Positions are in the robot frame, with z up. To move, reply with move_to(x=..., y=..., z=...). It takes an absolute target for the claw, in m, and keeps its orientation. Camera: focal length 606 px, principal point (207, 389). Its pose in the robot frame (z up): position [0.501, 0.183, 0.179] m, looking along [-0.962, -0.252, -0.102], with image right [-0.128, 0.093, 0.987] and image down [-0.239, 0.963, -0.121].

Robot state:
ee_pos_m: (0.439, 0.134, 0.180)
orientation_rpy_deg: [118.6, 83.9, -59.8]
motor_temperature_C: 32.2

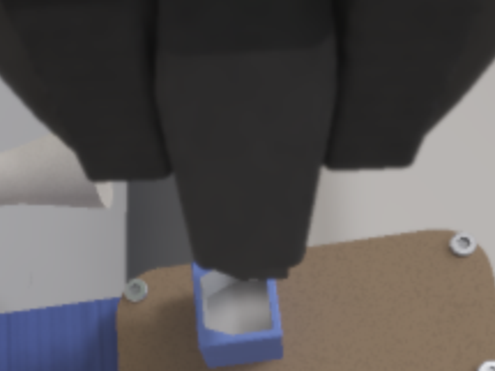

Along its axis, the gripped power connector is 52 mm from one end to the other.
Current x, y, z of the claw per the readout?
(0.439, 0.134, 0.180)
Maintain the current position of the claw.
move_to(x=0.439, y=0.134, z=0.180)
